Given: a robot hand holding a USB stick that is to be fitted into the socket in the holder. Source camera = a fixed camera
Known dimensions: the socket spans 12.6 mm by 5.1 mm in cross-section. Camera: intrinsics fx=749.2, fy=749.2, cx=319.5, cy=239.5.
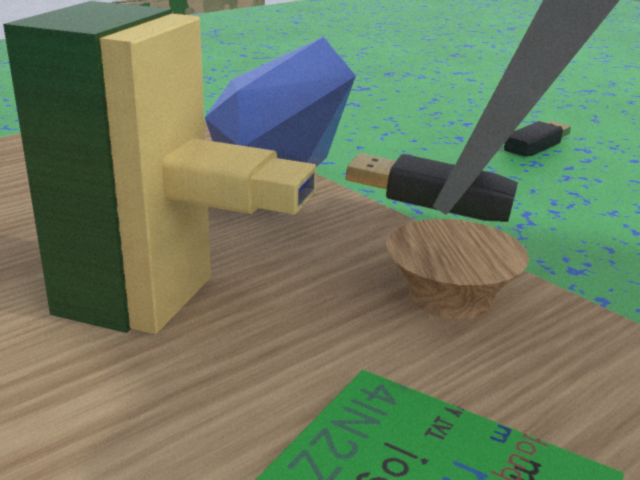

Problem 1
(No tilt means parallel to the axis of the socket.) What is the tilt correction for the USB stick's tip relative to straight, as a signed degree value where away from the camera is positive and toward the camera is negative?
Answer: +2°
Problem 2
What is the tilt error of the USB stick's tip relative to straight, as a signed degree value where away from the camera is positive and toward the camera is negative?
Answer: -2°
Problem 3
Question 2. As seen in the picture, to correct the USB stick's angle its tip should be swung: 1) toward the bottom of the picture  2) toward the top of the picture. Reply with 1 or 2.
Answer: 1
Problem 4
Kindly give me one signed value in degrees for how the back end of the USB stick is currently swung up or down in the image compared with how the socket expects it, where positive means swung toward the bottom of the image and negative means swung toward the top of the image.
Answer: +4°
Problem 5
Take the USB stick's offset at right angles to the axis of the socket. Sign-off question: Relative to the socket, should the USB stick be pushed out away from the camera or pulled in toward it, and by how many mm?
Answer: In toward the camera, 4.9 mm
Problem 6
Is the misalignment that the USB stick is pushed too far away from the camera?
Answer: Yes
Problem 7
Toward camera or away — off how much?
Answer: 4.9 mm away from the camera.
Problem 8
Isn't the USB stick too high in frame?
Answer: Yes
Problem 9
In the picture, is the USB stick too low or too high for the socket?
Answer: It's too high in the picture.
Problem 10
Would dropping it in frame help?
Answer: Yes
